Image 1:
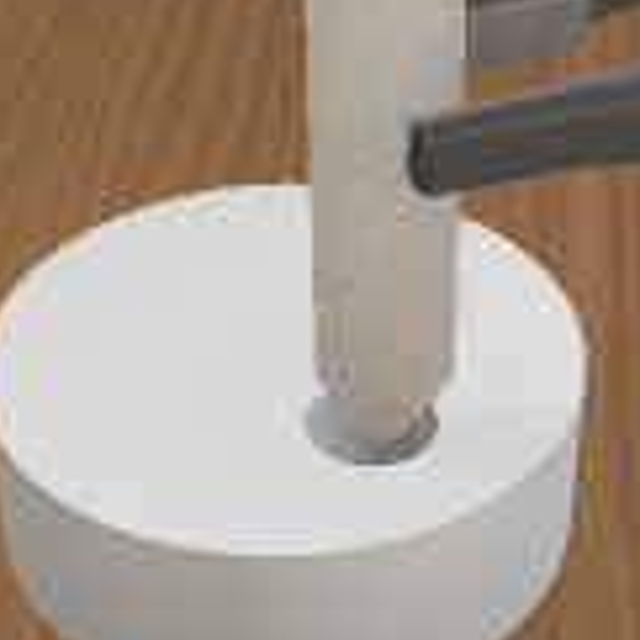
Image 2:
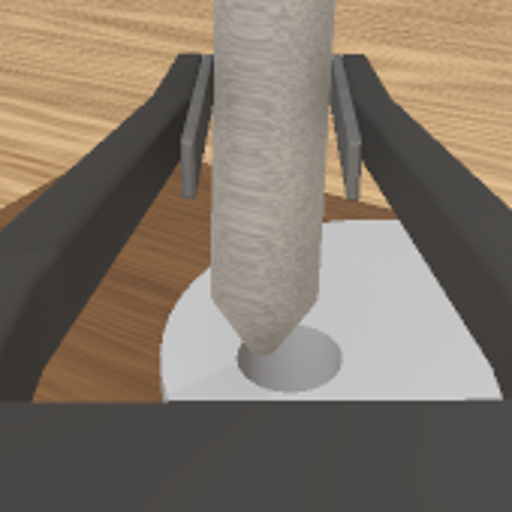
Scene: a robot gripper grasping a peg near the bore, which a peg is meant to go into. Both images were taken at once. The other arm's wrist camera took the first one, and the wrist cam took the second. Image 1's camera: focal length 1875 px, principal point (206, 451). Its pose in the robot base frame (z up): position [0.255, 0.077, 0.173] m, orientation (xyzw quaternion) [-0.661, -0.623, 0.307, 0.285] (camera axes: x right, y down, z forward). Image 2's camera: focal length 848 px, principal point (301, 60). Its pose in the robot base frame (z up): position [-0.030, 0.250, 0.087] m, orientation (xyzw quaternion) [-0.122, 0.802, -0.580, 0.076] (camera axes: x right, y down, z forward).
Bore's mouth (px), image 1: (371, 422)
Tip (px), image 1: (384, 430)
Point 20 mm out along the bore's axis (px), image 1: (371, 326)
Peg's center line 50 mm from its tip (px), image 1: (384, 167)
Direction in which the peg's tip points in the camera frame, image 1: [0.06, 0.77, 0.63]
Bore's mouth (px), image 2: (289, 356)
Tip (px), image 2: (262, 345)
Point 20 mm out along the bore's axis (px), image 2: (291, 275)
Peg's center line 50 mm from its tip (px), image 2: (270, 128)
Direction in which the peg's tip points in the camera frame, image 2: [-0.04, 0.95, 0.31]
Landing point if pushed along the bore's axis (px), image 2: (262, 356)
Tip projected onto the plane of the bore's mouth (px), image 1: (384, 442)
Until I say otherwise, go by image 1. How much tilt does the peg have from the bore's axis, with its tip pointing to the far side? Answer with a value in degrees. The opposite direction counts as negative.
-1
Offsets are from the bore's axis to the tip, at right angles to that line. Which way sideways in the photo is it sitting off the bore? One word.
right
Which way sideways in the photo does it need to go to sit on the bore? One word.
left
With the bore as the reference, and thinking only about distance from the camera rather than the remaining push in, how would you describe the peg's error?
Closer to the camera than the target
